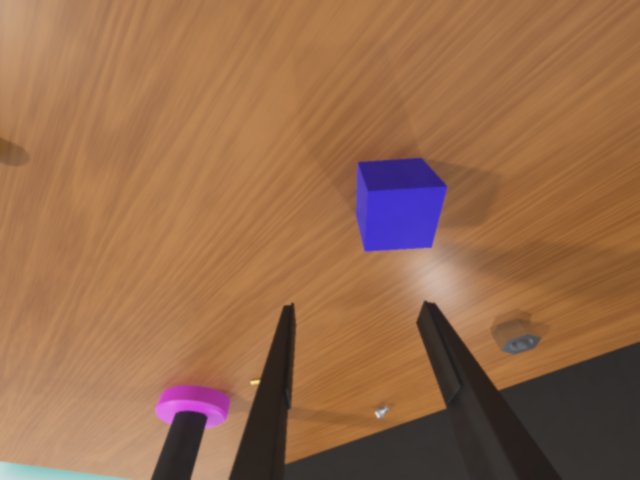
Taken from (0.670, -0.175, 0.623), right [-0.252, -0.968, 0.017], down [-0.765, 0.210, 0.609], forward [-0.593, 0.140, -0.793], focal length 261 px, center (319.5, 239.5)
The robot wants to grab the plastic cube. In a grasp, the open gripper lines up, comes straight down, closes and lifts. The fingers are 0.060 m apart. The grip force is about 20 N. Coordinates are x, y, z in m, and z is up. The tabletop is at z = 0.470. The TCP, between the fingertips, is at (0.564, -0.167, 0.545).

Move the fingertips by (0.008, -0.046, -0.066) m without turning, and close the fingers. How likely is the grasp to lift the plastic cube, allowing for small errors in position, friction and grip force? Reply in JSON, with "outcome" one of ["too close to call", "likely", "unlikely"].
{"outcome": "unlikely"}

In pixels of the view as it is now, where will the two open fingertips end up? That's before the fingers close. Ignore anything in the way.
(365, 208) and (458, 206)

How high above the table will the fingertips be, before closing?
0.009 m
